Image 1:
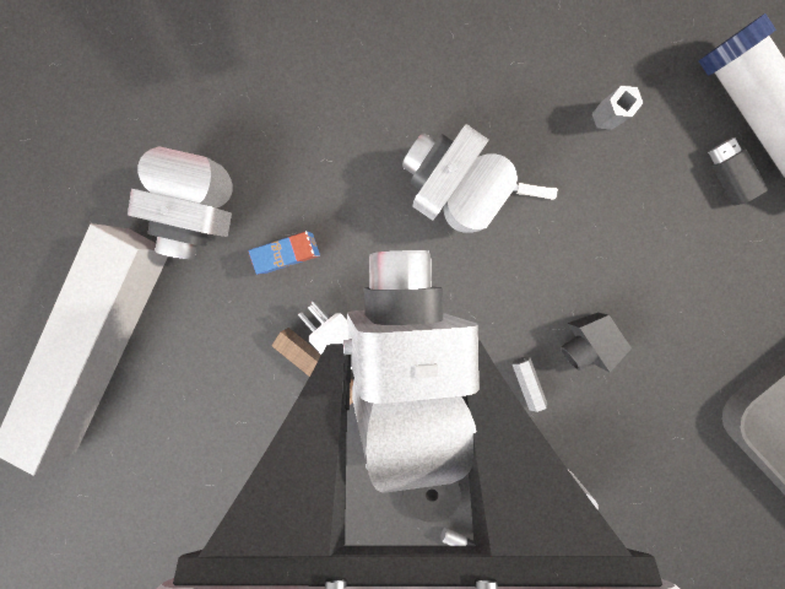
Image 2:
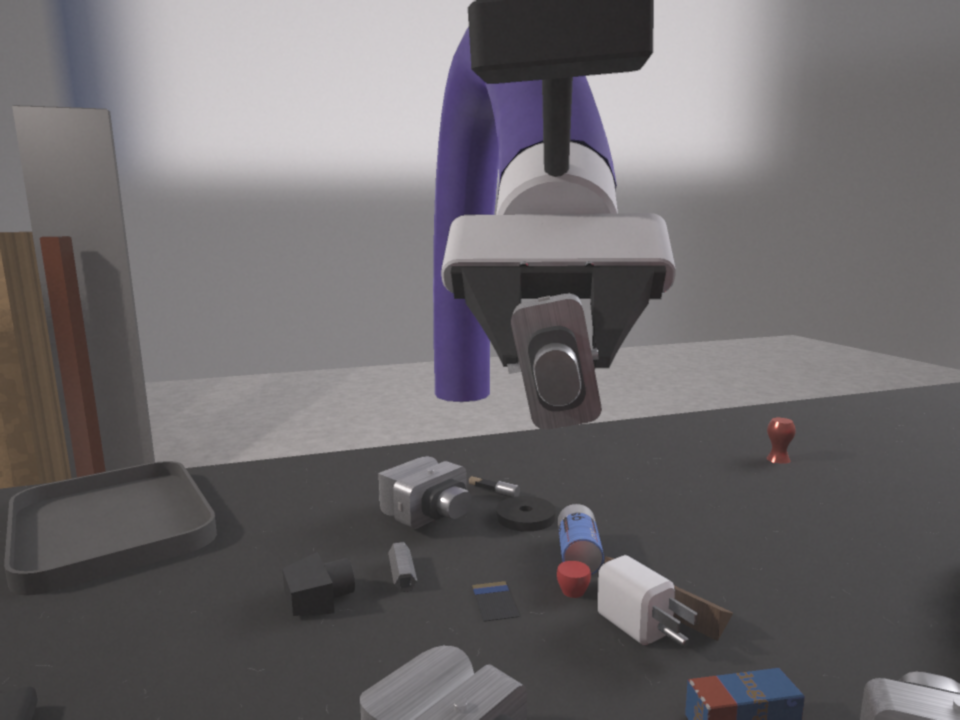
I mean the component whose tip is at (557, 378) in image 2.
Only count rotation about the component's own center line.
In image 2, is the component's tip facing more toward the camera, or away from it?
toward
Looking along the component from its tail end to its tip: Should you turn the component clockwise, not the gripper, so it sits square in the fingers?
no
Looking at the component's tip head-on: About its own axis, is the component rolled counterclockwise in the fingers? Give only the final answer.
yes
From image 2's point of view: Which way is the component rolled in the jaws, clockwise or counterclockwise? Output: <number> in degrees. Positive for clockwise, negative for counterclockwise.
-12
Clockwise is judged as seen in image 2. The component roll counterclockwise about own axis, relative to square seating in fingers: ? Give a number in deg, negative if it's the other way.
12
